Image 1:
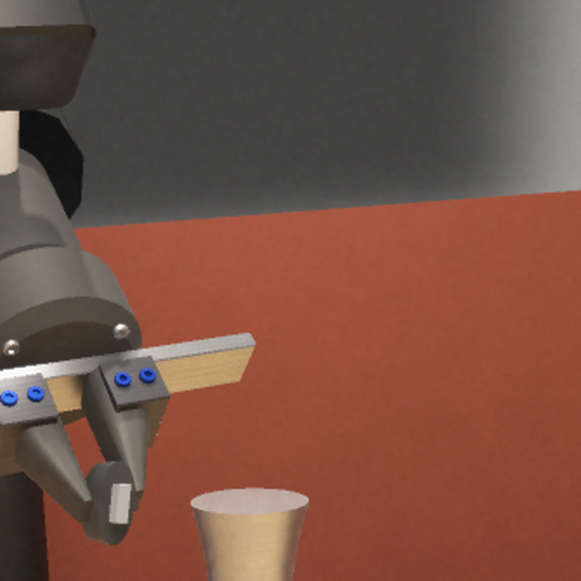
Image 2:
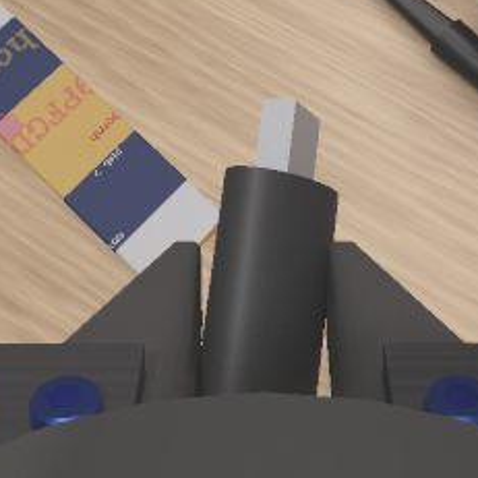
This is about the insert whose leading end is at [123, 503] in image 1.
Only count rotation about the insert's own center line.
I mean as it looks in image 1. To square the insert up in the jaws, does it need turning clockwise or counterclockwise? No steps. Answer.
counterclockwise
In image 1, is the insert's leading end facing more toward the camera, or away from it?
toward
